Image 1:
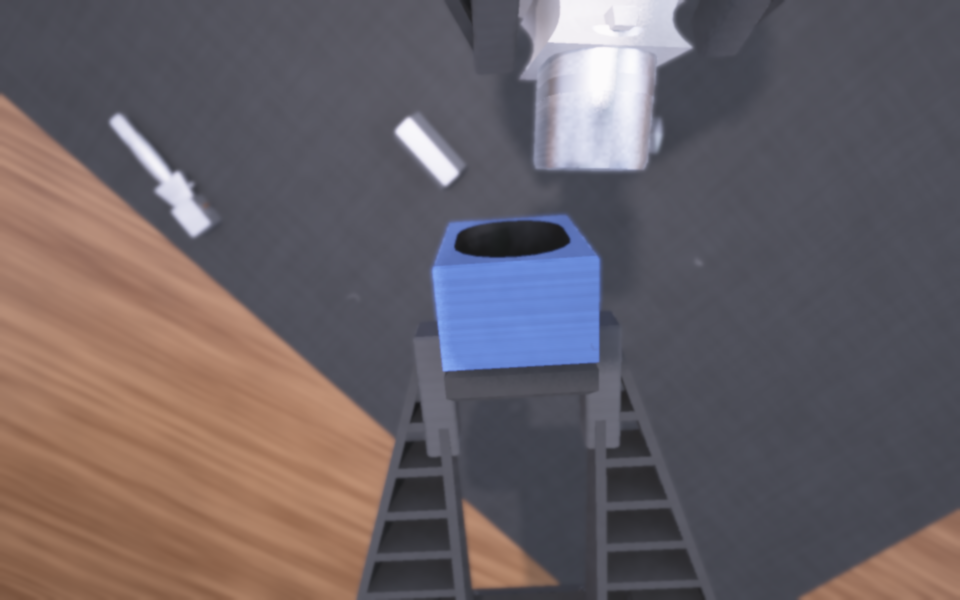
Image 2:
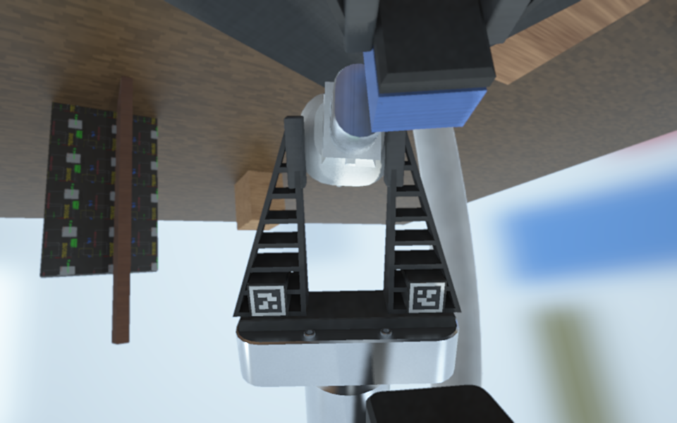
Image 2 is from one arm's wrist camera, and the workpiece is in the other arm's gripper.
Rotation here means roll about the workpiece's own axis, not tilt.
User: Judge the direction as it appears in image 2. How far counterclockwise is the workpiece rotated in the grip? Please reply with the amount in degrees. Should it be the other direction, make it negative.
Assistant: -2.5
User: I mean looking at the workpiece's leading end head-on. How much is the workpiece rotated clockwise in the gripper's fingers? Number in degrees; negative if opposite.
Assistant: 2.5
